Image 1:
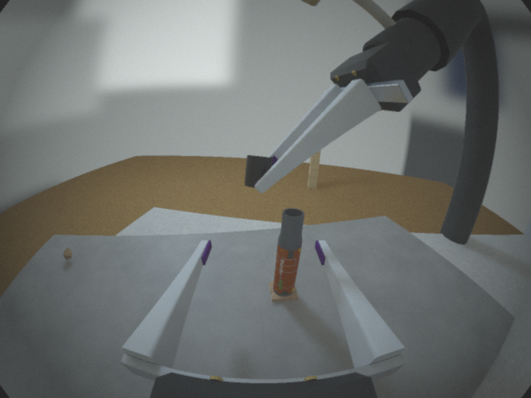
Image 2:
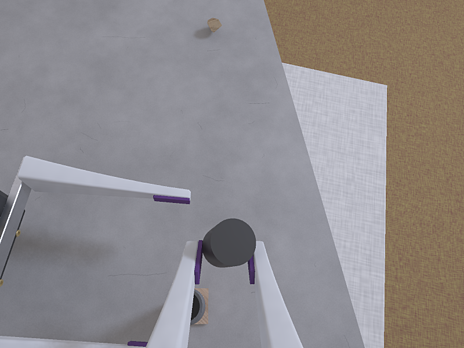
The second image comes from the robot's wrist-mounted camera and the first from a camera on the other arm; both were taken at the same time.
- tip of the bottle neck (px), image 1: (293, 212)
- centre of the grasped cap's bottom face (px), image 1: (256, 186)
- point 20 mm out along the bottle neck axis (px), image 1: (296, 189)
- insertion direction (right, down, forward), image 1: [-0.05, 0.93, 0.37]
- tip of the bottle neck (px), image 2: (185, 306)
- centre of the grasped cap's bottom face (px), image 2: (221, 246)
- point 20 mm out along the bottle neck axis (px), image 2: (183, 306)
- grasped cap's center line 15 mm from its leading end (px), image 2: (228, 244)
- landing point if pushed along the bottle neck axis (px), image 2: (220, 251)
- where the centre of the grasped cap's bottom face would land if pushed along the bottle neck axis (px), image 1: (256, 203)
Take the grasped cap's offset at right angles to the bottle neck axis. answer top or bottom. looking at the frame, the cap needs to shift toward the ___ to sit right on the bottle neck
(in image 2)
bottom
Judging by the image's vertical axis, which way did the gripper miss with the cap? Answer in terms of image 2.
Up
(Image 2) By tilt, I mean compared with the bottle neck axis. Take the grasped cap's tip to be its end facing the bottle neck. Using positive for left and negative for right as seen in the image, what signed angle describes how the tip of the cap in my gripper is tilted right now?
9.2°
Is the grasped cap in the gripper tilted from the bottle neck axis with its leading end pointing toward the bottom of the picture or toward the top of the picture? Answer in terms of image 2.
up
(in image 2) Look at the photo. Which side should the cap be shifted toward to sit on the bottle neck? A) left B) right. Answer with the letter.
A
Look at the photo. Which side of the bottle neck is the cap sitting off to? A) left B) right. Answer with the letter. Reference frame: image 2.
B
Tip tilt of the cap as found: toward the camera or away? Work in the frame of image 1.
As found, the tip is tilted 9.8° toward the camera.
